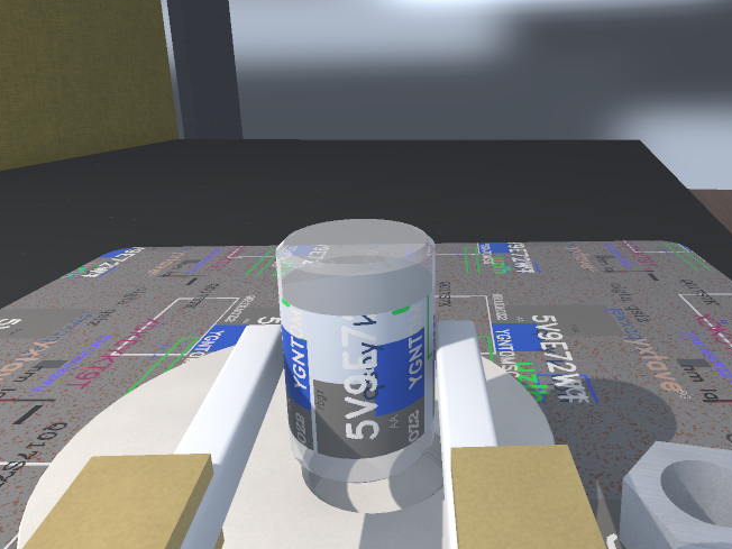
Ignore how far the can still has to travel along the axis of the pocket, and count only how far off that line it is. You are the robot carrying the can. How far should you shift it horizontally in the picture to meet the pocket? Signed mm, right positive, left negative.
+4.6 mm
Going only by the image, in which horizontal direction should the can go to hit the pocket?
Rightward
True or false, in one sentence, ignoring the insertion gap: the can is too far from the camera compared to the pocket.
False, it is not too far from the camera.
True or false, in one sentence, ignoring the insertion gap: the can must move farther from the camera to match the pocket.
True, it must move farther from the camera.
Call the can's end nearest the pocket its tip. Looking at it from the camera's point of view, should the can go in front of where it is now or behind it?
behind
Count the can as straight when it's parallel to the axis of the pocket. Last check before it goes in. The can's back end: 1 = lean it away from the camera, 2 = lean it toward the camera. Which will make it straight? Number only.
1
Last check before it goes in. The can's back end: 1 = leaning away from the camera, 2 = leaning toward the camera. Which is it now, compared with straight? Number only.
2
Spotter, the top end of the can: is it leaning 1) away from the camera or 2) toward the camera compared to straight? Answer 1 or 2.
2
